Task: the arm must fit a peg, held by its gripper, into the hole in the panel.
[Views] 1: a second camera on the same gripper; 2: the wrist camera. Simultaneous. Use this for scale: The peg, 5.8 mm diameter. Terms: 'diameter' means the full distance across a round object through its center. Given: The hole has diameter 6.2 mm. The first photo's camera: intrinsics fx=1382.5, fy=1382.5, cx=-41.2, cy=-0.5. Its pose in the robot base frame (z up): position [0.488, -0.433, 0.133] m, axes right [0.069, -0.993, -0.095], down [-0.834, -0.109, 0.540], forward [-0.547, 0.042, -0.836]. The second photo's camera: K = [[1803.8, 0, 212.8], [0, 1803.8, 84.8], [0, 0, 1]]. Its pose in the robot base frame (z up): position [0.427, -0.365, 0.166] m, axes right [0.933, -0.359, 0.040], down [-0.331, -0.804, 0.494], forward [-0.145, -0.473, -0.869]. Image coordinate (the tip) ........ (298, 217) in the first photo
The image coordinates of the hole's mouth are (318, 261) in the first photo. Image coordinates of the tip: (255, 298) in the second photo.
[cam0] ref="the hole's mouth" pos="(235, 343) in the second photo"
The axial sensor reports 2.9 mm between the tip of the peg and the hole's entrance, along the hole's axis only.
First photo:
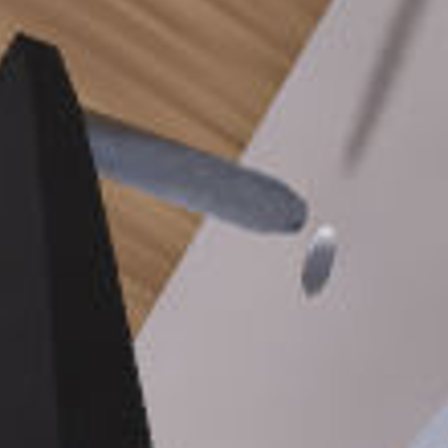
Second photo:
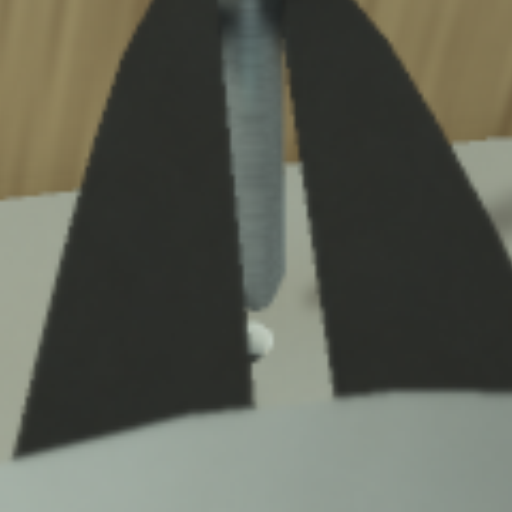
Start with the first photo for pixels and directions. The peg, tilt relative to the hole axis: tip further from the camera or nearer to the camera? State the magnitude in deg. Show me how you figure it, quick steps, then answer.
Tip at (298, 217)
20 mm back along its center line: (112, 149)
If it were straight, that would be at (104, 155)
The difference has a component of 4.8 px nearer to the camera
At about 2.42 px/mm, that's 4.8 / 2.42 = 2.0 mm
Its rear end leans asin(2.0 / 20) = 6° that way, so its tip points further from the camera
Final answer: further, 6 deg

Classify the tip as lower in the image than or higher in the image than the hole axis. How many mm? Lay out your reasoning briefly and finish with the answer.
Tip at (298, 217), hole at (318, 261)
Gap along the axis ≈ 2.9 mm
Pushed straight in, it lands at (325, 225)
Its miss has a component of 36.0 px toward the top of the picture
Scale that way ≈ 10.4 px/mm
Offset = 36.0 / 10.4 = 3.5 mm
Final answer: higher, 3.5 mm

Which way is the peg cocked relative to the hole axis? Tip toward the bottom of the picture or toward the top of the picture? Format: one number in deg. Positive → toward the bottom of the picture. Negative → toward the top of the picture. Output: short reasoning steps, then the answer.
Tip at (298, 217)
20 mm back along its center line: (112, 149)
If it were straight, that would be at (104, 155)
The difference has a component of 7.8 px toward the top of the picture
At about 10.59 px/mm, that's 7.8 / 10.59 = 0.7 mm
Its rear end leans asin(0.7 / 20) = 2° that way, so its tip points toward the bottom of the picture
Final answer: 2

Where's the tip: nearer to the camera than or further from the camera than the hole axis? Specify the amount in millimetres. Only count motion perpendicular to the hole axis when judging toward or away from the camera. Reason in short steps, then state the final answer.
The first photo: tip at (298, 217), hole at (318, 261)
The second photo: tip at (255, 298), hole at (235, 343)
Let g be the gap along the axis, d the offset away from the first photo's camera, and s the offset downward in the first photo
s ≈ -3.5 mm
In the first photo it looks 2.9 mm out along the axis: 0.93 g + 0.38 d + 0.01 s = 2.9
In the second photo it looks 2.4 mm across the axis (right is positive): -0.58 d - 0.81 s = 2.4
Solving: g = 2.8 mm, d = 0.8 mm
Final answer: further, 0.8 mm
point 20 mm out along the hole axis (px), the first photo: (124, 199)
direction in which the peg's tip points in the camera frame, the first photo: [0.92, 0.35, 0.19]
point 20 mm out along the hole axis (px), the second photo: (209, 163)
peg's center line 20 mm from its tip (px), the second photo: (251, 121)
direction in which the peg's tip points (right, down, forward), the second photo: [0.03, 0.84, 0.54]
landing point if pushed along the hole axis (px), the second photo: (258, 323)
